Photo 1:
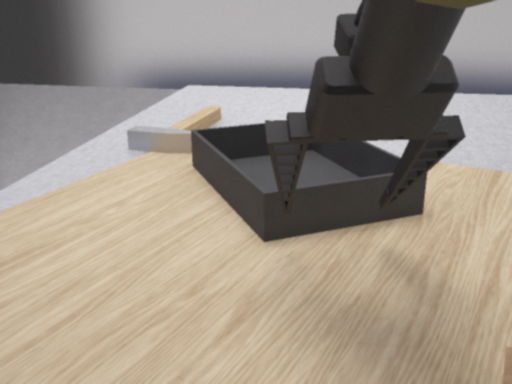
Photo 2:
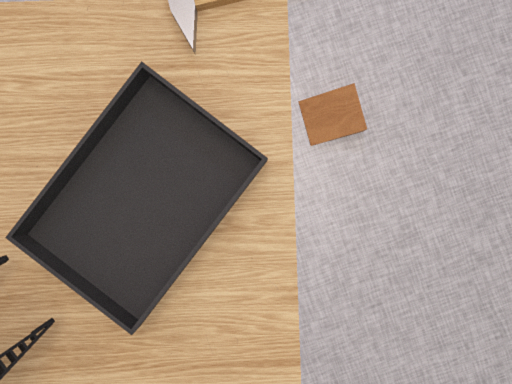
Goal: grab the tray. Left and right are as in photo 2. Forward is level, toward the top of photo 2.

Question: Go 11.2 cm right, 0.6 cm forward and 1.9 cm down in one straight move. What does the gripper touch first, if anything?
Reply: The tray
